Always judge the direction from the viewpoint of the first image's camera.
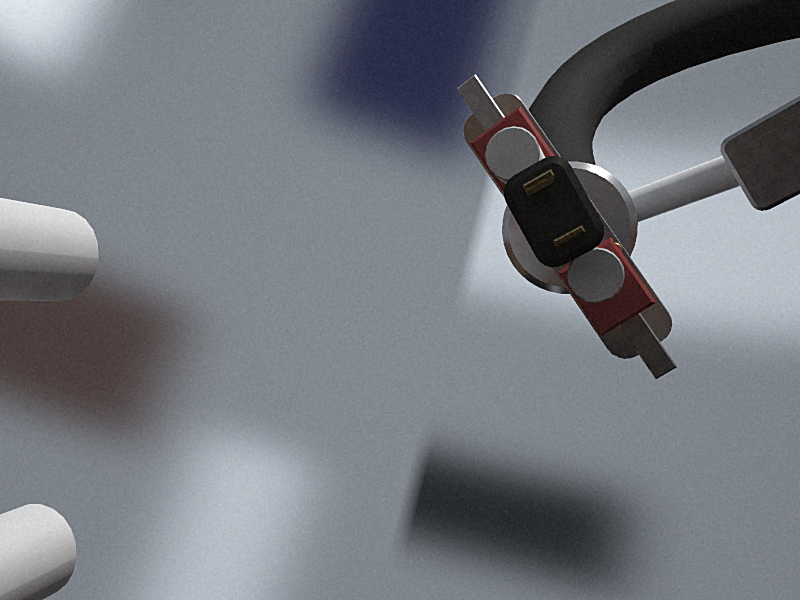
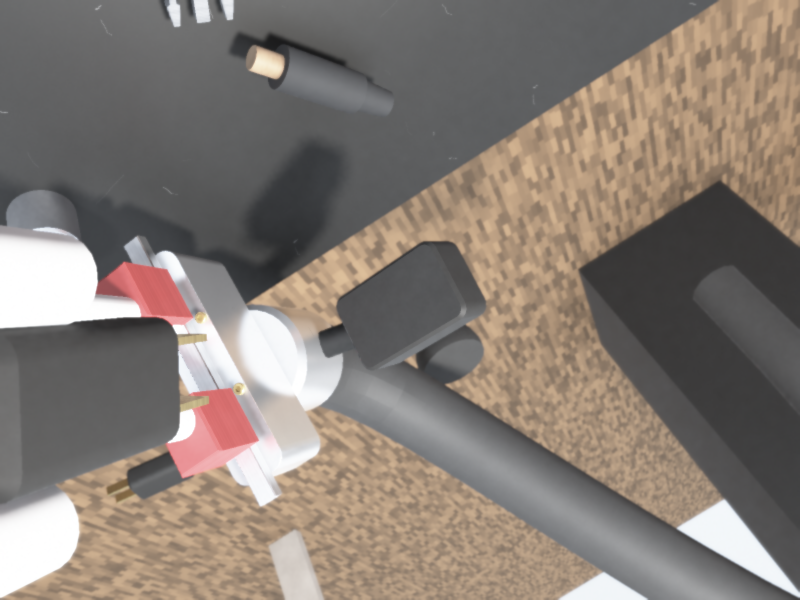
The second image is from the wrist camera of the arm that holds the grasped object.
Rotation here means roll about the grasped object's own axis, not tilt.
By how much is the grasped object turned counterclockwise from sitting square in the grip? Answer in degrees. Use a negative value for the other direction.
-5
